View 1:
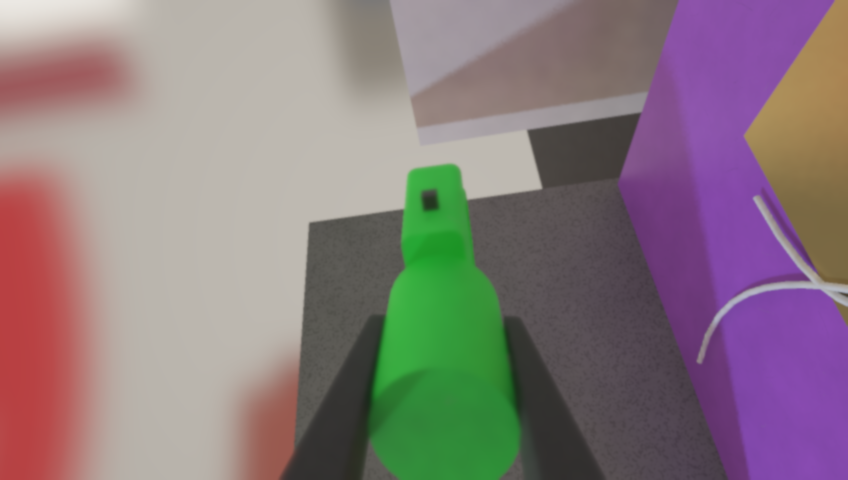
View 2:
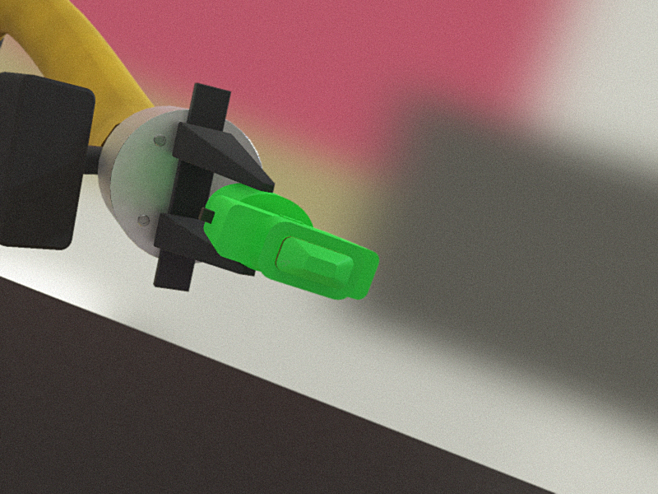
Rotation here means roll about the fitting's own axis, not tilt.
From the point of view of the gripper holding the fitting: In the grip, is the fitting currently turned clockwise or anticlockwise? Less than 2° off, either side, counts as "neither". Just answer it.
anticlockwise
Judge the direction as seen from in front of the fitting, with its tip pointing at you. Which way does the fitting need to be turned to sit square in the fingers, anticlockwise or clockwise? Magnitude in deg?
8° anticlockwise
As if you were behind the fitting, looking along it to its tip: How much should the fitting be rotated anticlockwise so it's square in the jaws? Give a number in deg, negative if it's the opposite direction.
-8
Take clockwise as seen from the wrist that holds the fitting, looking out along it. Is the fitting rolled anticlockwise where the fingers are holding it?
yes
